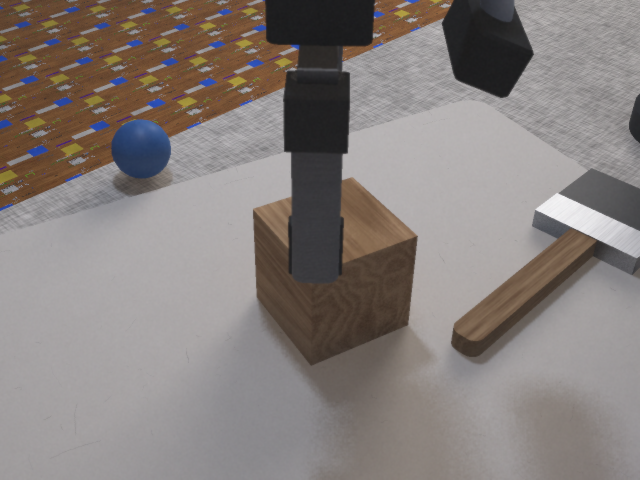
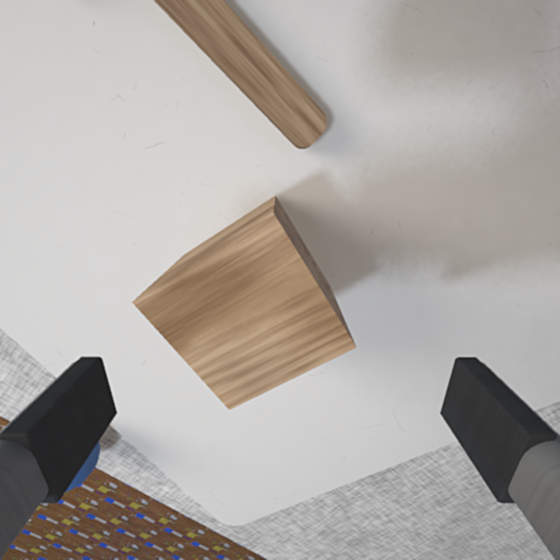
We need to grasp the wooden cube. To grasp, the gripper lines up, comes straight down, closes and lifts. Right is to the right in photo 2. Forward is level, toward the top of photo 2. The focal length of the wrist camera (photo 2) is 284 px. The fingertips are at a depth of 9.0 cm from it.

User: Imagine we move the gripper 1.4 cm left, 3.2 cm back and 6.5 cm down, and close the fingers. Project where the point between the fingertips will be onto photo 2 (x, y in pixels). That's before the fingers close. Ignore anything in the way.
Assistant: [254, 349]

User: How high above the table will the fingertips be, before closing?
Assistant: 2.1 cm

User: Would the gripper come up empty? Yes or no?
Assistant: Yes
